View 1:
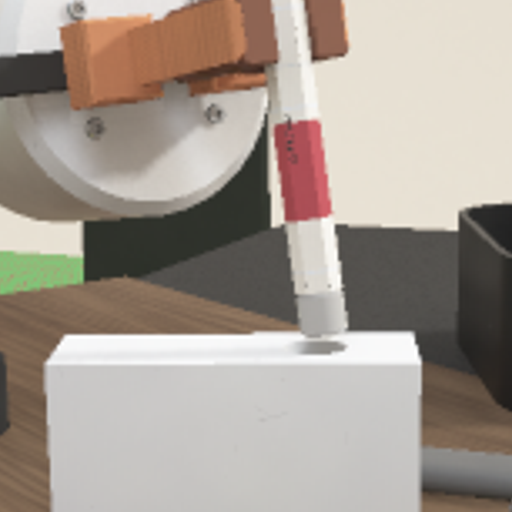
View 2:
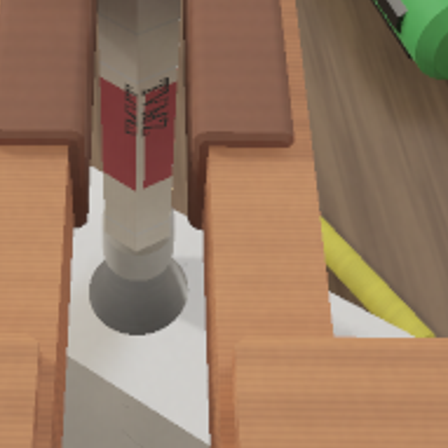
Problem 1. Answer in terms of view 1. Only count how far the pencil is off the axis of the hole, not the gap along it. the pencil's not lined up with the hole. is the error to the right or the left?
to the right

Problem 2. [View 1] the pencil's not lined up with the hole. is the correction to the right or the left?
to the left

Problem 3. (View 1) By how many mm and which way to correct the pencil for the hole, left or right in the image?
2.1 mm left

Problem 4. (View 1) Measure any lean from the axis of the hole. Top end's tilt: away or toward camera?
away

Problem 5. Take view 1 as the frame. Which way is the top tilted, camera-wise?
Away from the camera.

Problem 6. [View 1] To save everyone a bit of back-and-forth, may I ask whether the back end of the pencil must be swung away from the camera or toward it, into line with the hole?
Toward

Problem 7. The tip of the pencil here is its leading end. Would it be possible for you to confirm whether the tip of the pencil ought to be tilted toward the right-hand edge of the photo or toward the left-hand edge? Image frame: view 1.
It ought to be tilted toward the left-hand edge.

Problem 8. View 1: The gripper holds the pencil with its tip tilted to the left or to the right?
The tip is tilted to the right.

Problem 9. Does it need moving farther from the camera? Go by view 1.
Yes.

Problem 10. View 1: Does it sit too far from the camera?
No.

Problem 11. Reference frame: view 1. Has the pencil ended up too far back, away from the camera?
No
